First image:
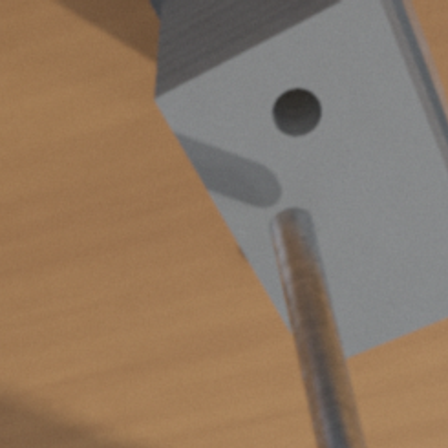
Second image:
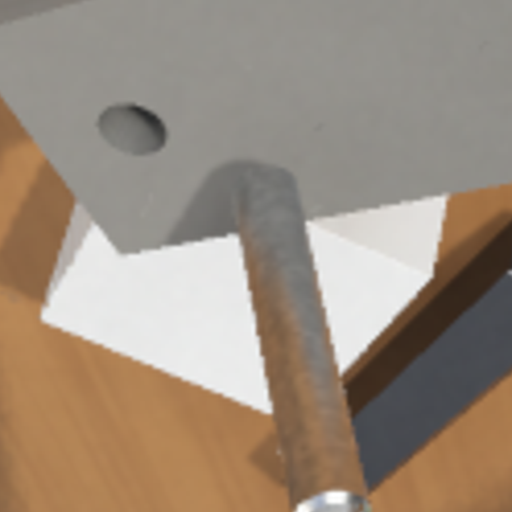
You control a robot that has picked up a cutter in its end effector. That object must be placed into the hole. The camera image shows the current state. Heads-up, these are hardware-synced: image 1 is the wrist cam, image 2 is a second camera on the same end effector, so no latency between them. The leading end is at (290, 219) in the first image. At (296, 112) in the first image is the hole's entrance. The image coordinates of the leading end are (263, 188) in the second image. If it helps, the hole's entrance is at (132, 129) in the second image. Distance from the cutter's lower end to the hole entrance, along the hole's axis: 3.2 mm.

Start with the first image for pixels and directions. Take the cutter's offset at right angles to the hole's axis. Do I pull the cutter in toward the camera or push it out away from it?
Pull it in toward the camera, 10.1 mm.
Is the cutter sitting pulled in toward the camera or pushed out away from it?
Pushed out away from the camera, 10.1 mm.
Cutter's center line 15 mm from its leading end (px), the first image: (316, 335)
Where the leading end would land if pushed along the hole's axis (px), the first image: (288, 203)
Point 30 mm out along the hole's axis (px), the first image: (315, 282)
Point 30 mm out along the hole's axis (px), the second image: (28, 470)
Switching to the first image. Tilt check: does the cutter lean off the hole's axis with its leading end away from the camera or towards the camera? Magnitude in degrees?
19° towards
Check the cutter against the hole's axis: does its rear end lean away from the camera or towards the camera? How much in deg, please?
19° away
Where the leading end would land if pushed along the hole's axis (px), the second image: (272, 154)
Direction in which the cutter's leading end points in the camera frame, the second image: [-0.08, -0.81, 0.58]
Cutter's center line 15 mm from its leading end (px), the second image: (294, 336)
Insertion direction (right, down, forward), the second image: [0.23, -0.87, 0.44]
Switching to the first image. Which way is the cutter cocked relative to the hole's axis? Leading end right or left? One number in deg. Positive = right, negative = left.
-6
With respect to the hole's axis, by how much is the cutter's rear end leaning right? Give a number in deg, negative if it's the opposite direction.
6
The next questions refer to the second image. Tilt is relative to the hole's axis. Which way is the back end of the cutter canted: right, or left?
It's canted right.
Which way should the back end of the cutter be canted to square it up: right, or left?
It should be canted left.
